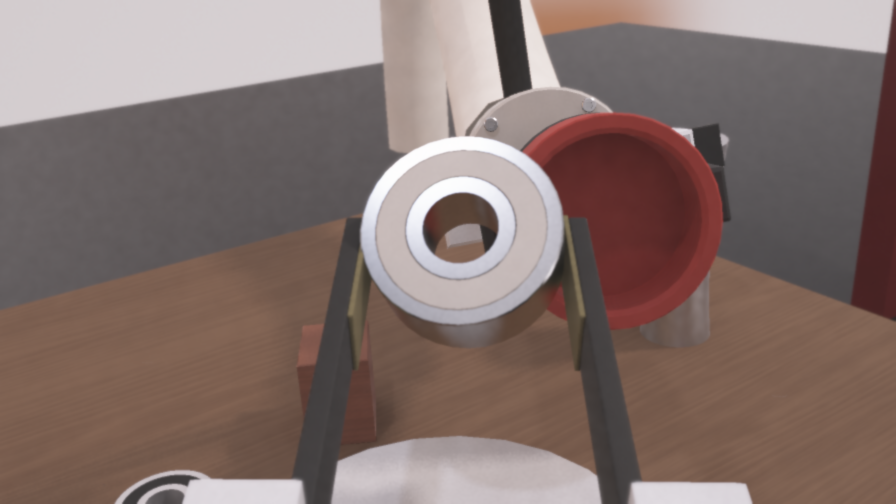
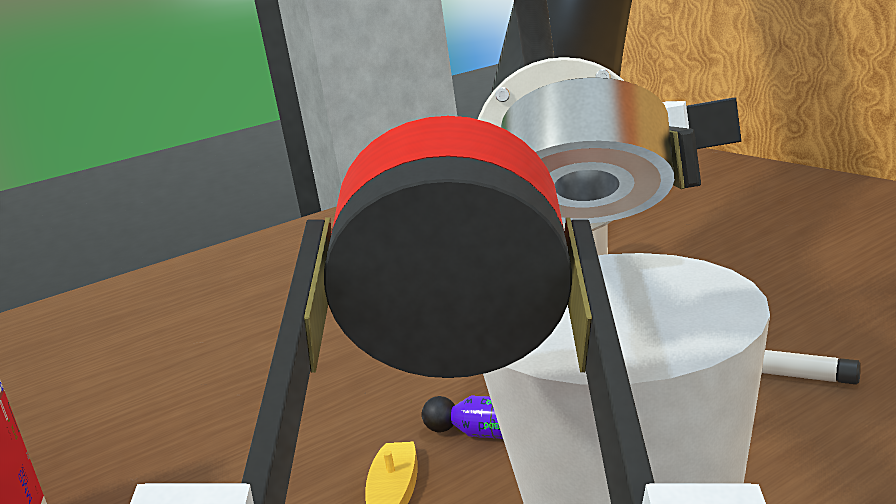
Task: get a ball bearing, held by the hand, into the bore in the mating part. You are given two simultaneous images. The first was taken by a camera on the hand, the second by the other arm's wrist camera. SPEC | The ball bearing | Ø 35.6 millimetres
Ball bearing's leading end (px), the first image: [470, 256]
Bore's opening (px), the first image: [612, 223]
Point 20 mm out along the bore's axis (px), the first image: [631, 238]
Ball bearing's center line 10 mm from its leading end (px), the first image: [463, 237]
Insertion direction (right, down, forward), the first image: [0.02, -0.16, 0.99]
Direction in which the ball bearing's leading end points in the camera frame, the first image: [0.14, 0.35, 0.92]
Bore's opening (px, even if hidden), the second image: [447, 215]
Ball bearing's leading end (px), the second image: [586, 185]
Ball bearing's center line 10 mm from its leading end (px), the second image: [584, 144]
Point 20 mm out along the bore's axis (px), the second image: [447, 166]
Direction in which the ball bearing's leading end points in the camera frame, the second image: [-0.02, 0.91, -0.41]
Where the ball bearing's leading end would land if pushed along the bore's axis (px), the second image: [593, 212]
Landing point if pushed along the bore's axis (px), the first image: [469, 248]
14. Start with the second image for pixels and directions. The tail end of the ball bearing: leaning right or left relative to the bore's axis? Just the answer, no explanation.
Right
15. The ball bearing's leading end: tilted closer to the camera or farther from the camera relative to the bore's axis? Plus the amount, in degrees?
Farther, 30.3 degrees
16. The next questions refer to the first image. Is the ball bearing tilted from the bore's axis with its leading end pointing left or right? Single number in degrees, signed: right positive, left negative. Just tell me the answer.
6.9
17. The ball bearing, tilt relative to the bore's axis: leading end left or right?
Right
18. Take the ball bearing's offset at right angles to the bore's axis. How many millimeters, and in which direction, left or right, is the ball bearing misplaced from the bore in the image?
28.5 mm, left
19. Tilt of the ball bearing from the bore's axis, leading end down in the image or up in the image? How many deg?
Down, 29.9 degrees
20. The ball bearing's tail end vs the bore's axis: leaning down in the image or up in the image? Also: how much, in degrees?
Up, 29.9 degrees
